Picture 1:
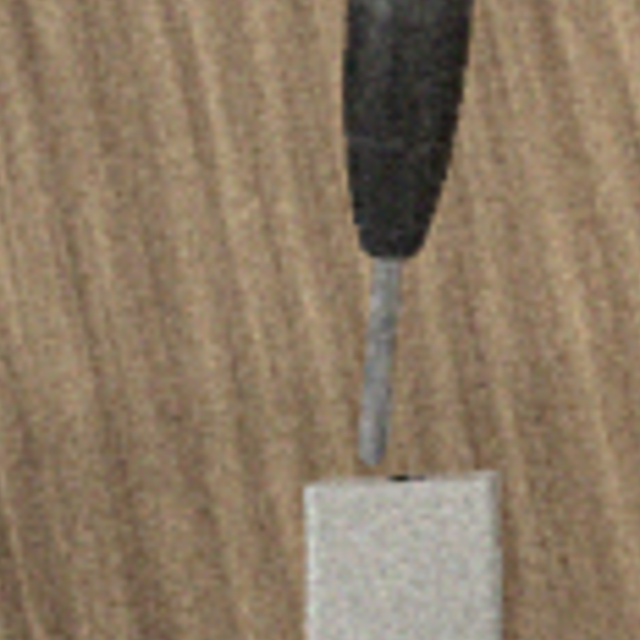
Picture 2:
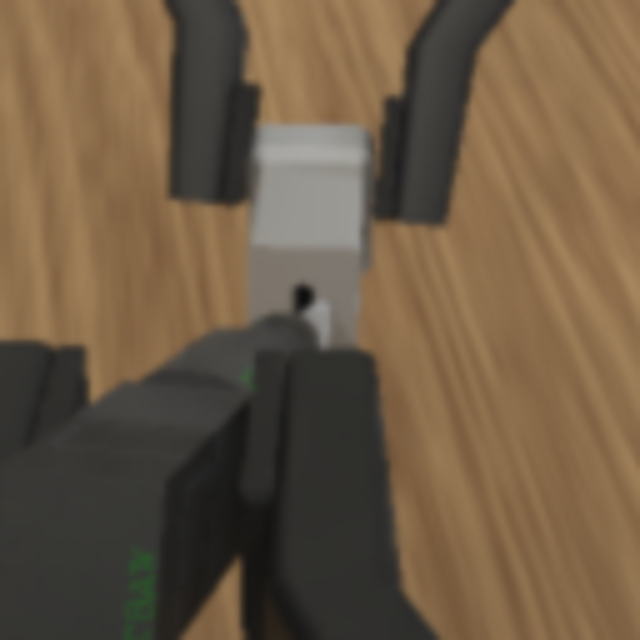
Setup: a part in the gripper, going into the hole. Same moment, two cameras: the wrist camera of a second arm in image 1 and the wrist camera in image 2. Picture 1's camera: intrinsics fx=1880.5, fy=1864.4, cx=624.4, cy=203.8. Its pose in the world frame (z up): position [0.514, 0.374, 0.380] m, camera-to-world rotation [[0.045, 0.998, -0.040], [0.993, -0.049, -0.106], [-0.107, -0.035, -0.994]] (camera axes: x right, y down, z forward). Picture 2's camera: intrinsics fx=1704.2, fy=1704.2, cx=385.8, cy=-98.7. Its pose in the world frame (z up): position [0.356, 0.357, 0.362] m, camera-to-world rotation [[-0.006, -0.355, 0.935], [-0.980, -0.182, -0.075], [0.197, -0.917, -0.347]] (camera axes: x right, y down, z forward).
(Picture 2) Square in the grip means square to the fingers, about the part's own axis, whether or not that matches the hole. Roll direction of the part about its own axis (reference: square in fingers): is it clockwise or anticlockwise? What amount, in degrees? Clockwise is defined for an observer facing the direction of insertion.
Unclear from this view: probably between 5 degrees clockwise and 23 degrees anticlockwise. A closer look or another angle would help.

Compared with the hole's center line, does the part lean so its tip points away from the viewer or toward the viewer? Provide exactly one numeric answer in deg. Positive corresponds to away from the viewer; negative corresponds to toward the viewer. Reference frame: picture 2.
+29

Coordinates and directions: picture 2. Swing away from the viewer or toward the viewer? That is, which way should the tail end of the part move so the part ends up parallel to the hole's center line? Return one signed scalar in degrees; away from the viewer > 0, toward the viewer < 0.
+29

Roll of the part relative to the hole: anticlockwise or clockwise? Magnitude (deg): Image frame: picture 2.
Unclear from this view: somewhere between 11 degrees clockwise and 17 degrees anticlockwise. I'd look again from closer, or from another side.

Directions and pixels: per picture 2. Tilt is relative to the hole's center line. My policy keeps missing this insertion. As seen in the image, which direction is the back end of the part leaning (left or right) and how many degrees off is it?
Left, 9 degrees

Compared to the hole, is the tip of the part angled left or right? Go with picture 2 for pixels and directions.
Right.

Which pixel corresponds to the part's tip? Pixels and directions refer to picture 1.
[373, 448]

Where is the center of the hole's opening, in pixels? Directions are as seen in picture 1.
[406, 478]

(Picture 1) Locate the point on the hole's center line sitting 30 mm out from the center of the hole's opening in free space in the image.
[396, 72]

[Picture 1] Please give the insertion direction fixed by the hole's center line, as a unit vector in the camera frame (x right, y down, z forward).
[0.04, 0.99, -0.10]

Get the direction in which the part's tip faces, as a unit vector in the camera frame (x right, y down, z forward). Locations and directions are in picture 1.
[-0.12, 0.92, 0.38]

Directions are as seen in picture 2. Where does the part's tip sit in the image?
[322, 325]

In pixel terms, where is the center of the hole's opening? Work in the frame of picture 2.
[303, 306]

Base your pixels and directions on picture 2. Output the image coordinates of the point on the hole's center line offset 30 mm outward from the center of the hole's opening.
[287, 491]

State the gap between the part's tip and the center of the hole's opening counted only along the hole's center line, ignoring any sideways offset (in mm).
2.2 mm

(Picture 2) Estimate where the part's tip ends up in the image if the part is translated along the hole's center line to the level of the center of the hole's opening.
[323, 313]

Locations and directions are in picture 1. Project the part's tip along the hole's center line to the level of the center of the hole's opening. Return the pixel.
[374, 479]
